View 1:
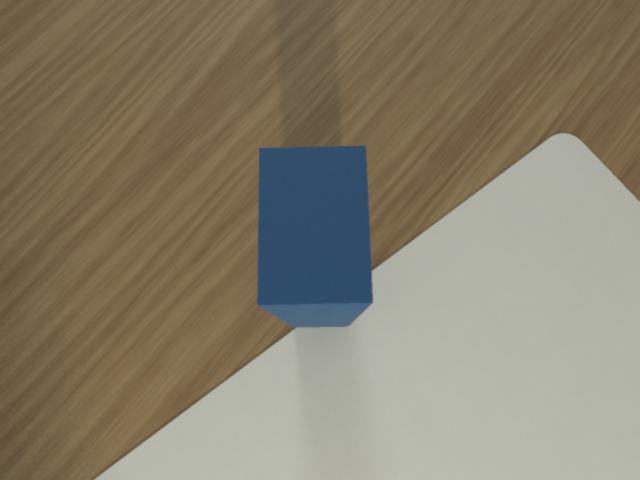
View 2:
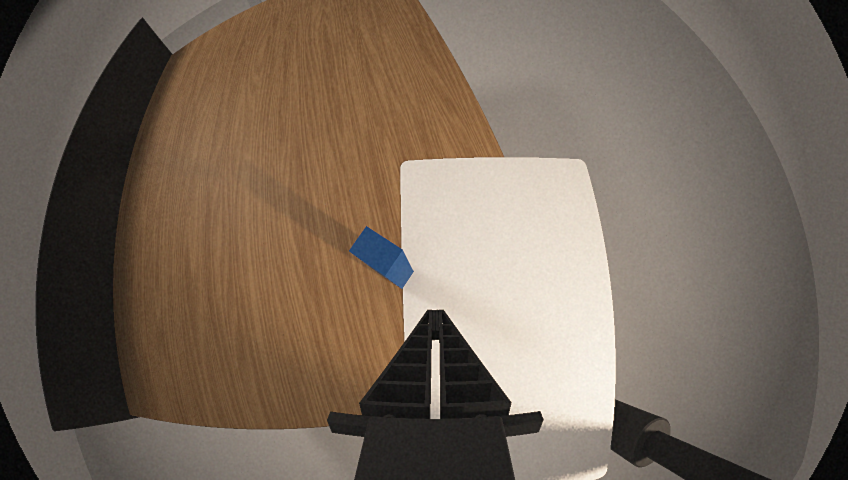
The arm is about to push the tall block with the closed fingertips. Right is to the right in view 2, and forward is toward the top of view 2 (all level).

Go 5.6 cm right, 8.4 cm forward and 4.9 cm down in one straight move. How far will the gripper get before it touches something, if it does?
All the way
